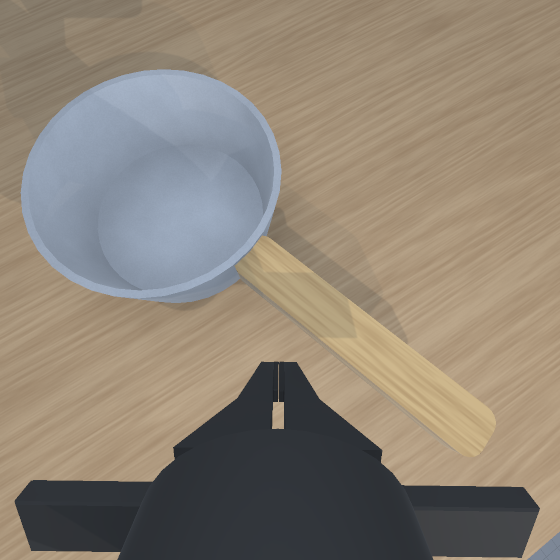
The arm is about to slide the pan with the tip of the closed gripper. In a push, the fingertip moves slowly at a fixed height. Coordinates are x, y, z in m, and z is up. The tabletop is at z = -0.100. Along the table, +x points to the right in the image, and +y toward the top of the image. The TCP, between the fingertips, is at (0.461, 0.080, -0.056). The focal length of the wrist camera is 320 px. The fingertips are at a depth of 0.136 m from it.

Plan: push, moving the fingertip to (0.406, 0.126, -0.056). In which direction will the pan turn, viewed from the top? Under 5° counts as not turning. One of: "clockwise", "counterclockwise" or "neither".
clockwise

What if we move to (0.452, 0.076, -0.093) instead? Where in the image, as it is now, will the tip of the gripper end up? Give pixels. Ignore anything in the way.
(263, 374)

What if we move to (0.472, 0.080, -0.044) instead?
(308, 366)

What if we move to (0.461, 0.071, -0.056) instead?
(278, 389)

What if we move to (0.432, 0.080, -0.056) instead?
(211, 366)
